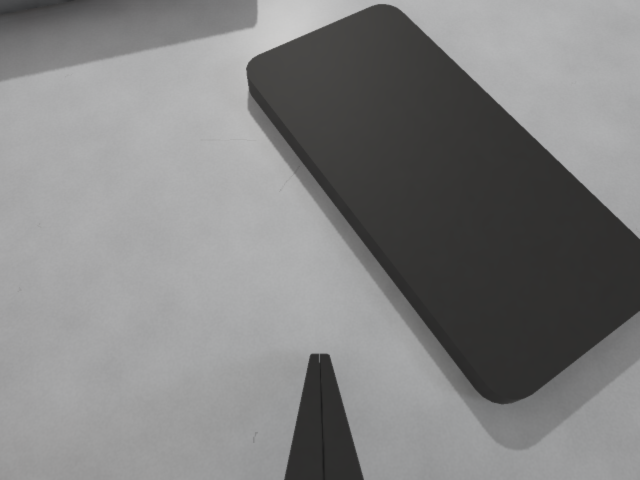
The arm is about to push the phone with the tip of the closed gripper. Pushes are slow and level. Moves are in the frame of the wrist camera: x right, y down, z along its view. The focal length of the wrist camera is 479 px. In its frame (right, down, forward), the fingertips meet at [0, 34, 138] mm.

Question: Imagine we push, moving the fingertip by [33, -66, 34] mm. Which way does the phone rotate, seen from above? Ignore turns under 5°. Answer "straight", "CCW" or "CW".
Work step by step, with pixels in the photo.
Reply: The push goes from [319, 358] to [411, 150].
In the photo, it goes mostly up.
The center of mass is at [432, 167].
The push's line passes left of the center of mass.
Pushing up, left of the center of mass, turns it clockwise.
Answer: CW
